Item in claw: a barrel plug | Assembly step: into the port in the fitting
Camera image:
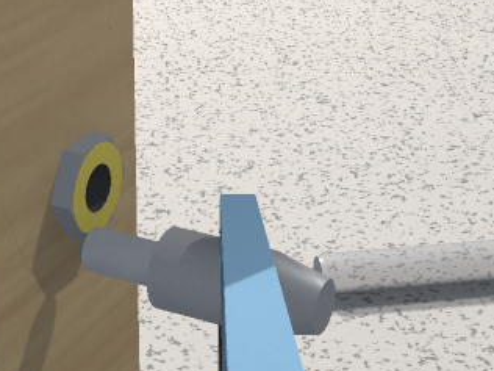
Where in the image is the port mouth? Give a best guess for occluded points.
(98, 188)
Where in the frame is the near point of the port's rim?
(86, 184)
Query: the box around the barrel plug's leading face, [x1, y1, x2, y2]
[79, 232, 95, 263]
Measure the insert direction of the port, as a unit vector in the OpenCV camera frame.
[-0.89, -0.20, 0.42]
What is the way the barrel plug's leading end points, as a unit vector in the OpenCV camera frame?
[-0.89, -0.20, 0.42]
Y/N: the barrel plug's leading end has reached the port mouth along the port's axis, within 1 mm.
Yes
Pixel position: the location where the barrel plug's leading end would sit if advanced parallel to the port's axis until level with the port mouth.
(86, 247)
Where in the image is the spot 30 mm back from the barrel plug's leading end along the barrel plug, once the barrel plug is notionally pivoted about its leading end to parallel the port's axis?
(316, 304)
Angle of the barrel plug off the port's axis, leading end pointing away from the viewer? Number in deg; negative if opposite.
0
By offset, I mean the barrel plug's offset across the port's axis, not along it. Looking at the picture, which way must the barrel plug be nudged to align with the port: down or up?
Up
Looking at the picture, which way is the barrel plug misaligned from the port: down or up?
Down
